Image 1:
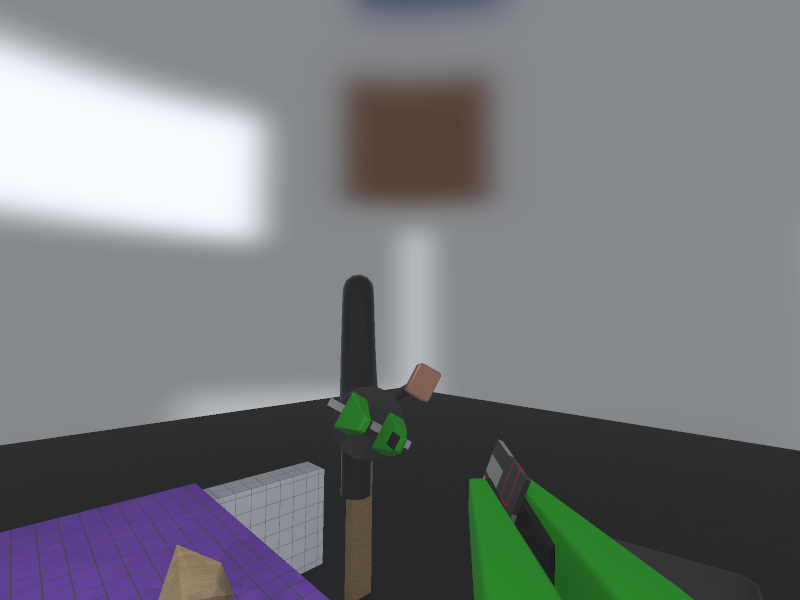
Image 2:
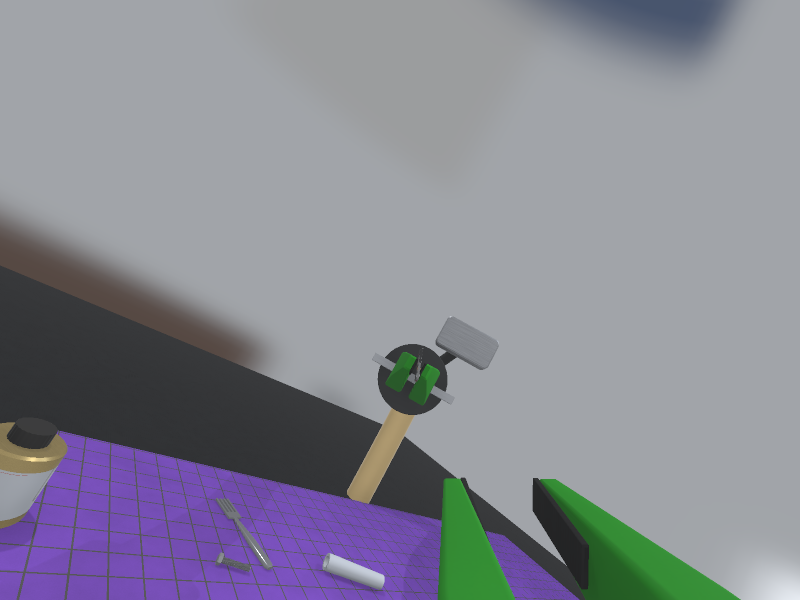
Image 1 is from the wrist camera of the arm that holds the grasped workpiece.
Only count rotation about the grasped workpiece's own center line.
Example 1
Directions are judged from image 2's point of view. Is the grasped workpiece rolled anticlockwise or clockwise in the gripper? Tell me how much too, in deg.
Anticlockwise, 20°
